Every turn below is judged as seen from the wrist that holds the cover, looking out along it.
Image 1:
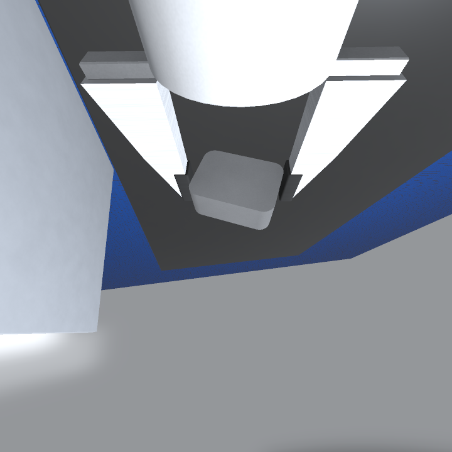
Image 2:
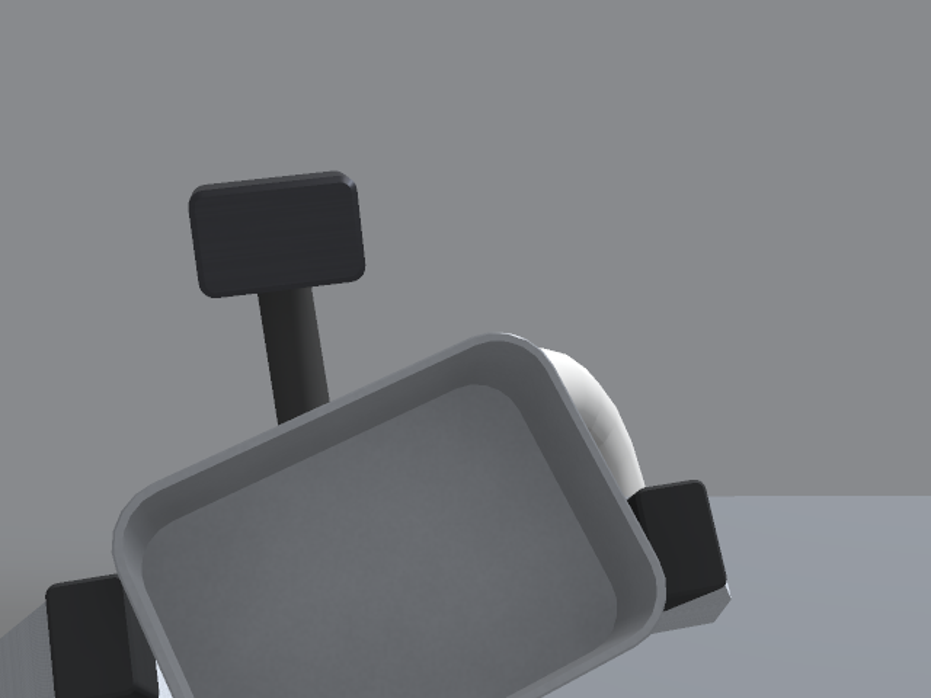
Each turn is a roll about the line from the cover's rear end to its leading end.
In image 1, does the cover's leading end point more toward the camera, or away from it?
Away

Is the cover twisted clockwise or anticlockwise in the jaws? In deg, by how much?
17° clockwise
